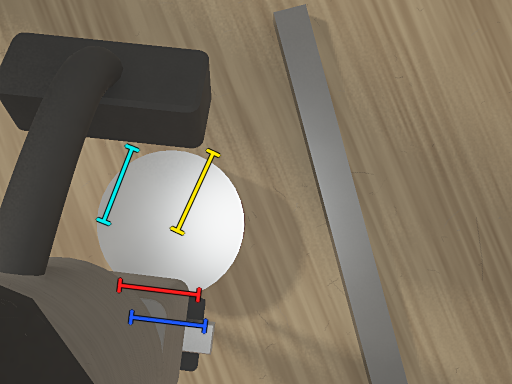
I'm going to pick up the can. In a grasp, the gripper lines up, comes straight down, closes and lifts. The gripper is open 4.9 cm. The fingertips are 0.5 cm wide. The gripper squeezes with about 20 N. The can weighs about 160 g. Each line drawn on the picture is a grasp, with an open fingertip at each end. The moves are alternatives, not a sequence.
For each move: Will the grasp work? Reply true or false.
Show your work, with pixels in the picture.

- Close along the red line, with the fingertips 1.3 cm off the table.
Open fingertips: (119, 285) and (198, 294)
Way in: clear.
The fingers overlap it by 2.2 cm from their tips.
They only catch its edge, so the first finger pushes it aside.
Answer: false

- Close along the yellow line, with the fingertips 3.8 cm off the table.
Open fingertips: (177, 230) and (213, 152)
Way in: clear.
Between the pads: nothing. They close 0.3 cm short of it.
Answer: false
